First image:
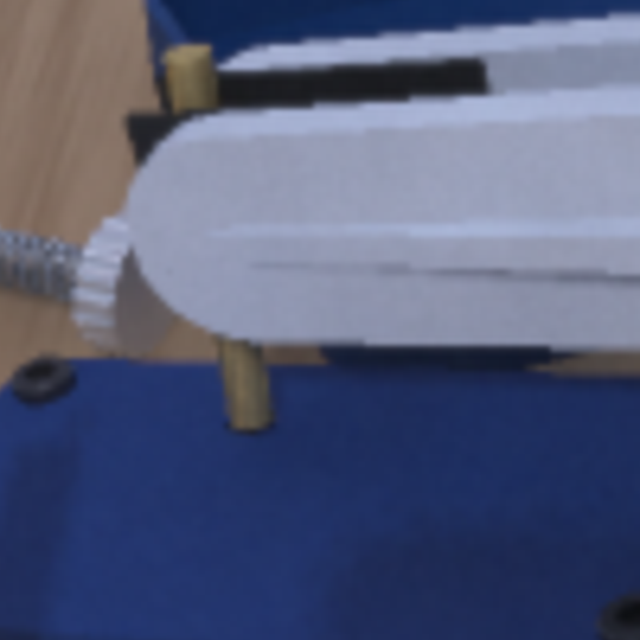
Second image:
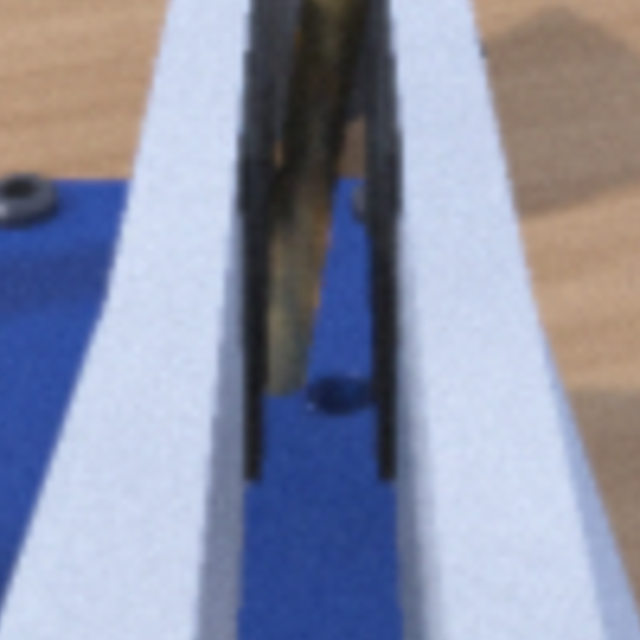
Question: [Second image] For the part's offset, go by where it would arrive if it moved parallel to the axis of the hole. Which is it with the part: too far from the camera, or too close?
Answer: Too close to the camera, 2.5 mm.

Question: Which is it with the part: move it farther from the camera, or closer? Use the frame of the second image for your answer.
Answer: Move it farther from the camera, 2.5 mm.

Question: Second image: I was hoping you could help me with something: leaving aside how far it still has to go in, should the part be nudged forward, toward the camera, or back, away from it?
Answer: back

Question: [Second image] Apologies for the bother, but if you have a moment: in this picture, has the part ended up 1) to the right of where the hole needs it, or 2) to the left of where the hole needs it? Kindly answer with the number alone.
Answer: 2

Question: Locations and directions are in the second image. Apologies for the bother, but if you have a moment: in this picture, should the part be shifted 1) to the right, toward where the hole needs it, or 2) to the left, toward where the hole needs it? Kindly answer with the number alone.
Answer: 1

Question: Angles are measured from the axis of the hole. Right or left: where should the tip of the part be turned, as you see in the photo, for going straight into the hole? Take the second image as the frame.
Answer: right

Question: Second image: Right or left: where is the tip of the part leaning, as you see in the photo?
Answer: left

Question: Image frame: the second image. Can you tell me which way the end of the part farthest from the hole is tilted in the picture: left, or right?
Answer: Right
